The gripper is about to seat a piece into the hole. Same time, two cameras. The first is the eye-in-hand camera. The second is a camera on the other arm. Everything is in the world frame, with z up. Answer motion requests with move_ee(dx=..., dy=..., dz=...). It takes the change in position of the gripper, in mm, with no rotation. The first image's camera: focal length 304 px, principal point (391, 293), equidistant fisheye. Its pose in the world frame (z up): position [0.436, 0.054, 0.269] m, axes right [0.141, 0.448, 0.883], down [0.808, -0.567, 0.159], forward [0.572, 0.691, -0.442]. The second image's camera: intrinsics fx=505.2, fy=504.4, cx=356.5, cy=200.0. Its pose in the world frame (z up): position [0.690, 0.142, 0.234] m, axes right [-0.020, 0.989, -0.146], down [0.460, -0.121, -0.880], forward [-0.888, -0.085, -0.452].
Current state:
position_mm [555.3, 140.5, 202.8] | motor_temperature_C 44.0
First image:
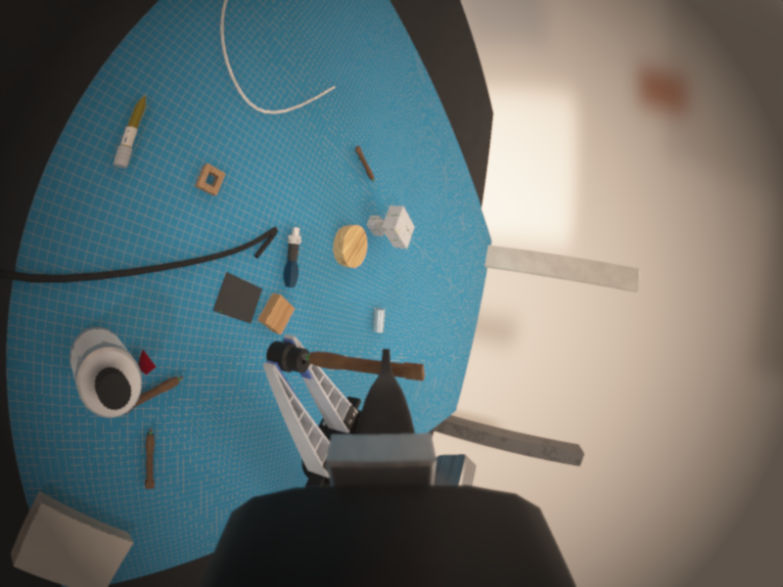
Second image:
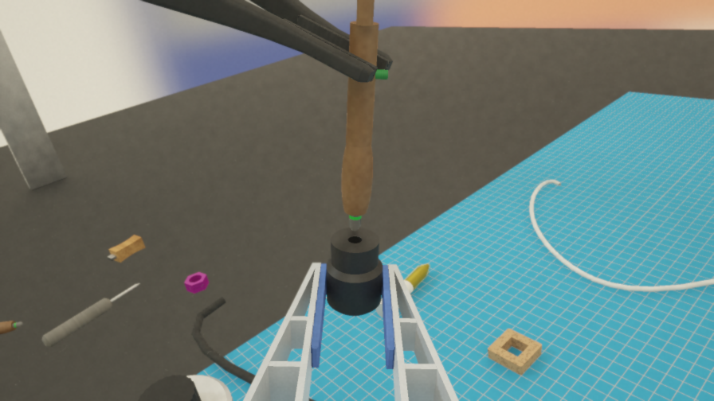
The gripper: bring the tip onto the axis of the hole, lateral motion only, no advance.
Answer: move_ee(dx=4.6, dy=0.3, dz=0.0)
